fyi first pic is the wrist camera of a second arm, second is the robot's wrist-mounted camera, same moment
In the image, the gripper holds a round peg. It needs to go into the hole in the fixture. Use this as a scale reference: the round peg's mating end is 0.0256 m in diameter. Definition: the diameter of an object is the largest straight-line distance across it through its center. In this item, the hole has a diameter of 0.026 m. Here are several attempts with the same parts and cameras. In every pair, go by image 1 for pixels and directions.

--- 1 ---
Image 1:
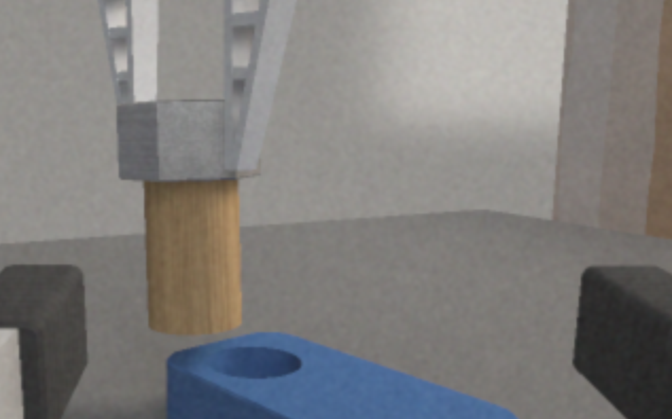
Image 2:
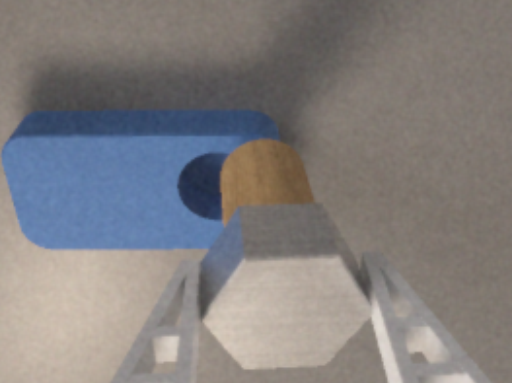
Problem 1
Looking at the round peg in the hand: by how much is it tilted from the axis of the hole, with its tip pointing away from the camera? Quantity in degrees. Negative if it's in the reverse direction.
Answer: -2

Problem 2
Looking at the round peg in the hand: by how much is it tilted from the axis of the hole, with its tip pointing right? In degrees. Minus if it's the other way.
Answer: 2

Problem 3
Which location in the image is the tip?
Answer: (195, 323)

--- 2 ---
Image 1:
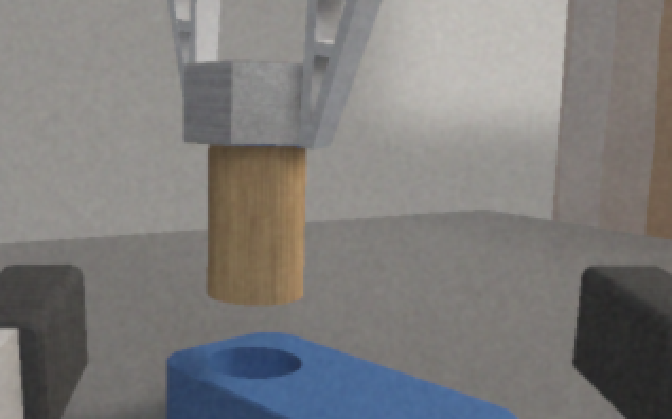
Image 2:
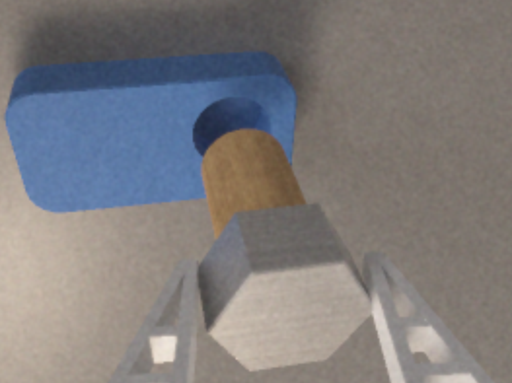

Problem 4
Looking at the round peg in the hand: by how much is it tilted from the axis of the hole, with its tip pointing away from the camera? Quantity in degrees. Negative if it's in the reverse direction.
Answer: 0

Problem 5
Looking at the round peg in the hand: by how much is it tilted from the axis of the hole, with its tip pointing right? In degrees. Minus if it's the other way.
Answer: 0

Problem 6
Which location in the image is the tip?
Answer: (254, 293)
